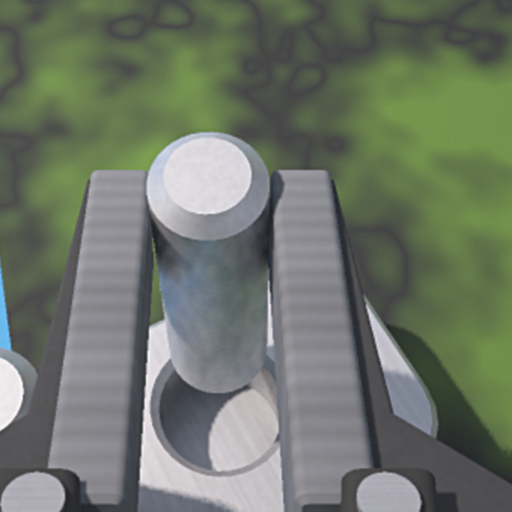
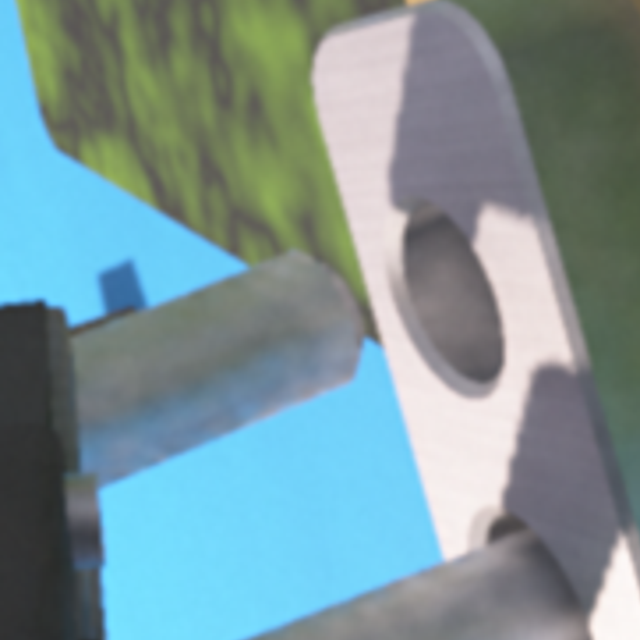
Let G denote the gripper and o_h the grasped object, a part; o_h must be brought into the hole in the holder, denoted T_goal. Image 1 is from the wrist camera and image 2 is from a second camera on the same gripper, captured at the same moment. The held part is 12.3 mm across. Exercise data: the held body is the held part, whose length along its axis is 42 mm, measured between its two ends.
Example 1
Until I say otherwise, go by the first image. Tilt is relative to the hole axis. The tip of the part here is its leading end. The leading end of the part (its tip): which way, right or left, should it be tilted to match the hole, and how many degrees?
Left, 2°

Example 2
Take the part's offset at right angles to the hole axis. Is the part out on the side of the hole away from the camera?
Yes

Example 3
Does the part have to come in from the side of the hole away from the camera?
Yes

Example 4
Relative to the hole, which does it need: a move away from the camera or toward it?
toward

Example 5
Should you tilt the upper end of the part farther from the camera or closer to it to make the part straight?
farther

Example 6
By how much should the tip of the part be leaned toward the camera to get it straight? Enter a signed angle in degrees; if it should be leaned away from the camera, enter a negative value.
3°
